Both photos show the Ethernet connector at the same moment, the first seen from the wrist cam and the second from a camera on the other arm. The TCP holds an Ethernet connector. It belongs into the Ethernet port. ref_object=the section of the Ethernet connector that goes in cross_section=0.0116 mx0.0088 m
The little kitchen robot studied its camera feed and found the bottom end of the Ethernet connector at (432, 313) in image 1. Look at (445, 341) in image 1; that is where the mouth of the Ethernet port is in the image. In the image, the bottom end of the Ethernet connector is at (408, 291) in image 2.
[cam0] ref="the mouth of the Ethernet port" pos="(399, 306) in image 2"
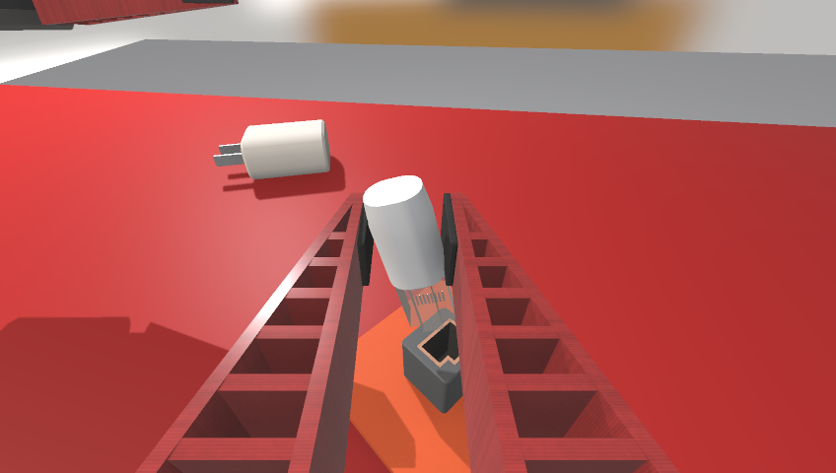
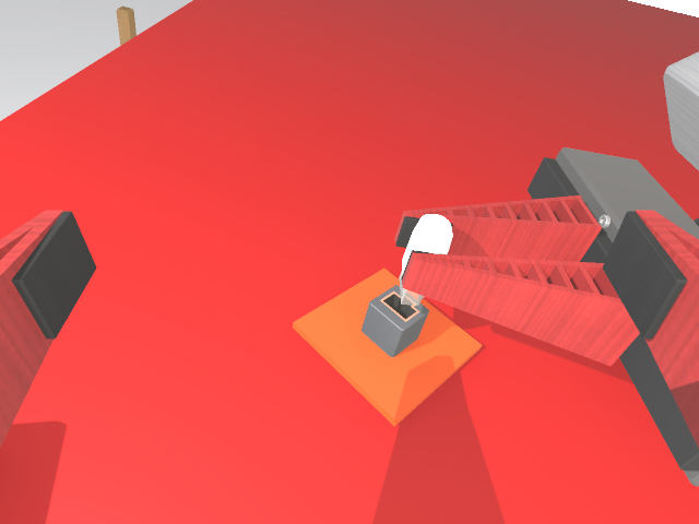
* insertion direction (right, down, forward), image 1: [0.02, 0.77, 0.63]
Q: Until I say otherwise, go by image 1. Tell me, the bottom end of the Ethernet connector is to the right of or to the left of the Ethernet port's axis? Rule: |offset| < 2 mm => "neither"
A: left
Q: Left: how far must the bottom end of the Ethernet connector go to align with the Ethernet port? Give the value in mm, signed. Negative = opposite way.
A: -4
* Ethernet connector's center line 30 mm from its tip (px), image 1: (402, 220)
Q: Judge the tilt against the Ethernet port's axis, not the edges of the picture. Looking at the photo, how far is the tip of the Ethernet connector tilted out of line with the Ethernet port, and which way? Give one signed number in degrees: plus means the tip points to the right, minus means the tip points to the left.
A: 14°
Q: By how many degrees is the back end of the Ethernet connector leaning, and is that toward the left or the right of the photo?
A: 14°, toward the left.
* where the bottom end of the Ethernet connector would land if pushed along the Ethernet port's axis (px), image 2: (400, 313)
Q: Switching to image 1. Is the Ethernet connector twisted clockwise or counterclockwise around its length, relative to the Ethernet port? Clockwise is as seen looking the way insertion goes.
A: clockwise
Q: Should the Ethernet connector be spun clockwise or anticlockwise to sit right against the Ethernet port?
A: anticlockwise
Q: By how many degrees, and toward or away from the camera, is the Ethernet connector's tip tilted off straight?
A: 2 degrees, toward the camera.
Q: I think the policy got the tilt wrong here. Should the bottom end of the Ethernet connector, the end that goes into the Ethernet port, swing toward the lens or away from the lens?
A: away
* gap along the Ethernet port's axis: 12 mm
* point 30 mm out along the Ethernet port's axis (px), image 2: (420, 249)
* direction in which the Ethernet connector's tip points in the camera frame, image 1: [0.25, 0.78, 0.57]
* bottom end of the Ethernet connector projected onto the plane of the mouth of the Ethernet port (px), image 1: (431, 341)
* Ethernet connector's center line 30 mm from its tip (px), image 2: (429, 243)
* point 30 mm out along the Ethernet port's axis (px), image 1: (451, 264)
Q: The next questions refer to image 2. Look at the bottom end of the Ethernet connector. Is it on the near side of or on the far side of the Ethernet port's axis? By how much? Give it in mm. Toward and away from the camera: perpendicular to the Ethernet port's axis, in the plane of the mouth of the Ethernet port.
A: near side, 4 mm
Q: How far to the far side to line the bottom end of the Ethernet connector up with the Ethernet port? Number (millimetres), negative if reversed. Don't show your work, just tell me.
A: 4
